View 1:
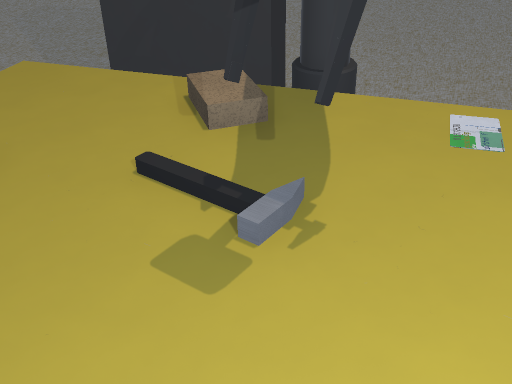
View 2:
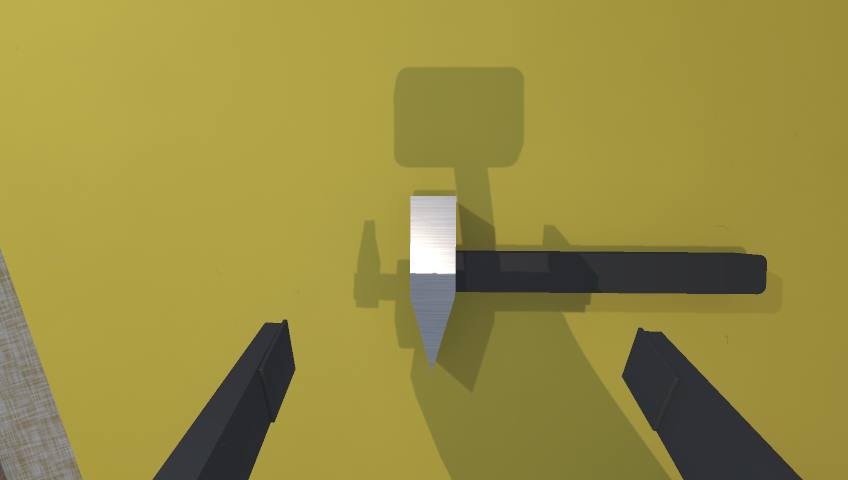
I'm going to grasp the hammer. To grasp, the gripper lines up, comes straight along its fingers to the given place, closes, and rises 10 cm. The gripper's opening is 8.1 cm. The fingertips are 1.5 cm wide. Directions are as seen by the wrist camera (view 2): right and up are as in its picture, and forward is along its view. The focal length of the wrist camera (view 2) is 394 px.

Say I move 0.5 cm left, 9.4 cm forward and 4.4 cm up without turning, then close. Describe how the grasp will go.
It's held firmly, and lifts cleanly.

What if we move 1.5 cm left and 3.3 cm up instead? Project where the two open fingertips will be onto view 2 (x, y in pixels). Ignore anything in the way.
(231, 207) and (568, 215)

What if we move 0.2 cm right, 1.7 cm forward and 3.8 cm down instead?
(320, 461) and (606, 467)

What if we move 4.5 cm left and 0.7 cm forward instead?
(126, 337) and (441, 344)

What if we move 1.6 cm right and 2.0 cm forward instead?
(371, 326) and (650, 333)

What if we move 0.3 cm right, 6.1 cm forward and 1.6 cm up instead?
(352, 262) and (557, 267)

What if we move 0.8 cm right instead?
(326, 345) and (663, 352)

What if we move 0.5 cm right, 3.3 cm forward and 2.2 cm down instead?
(342, 386) and (591, 392)

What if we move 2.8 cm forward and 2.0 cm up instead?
(321, 257) and (583, 264)
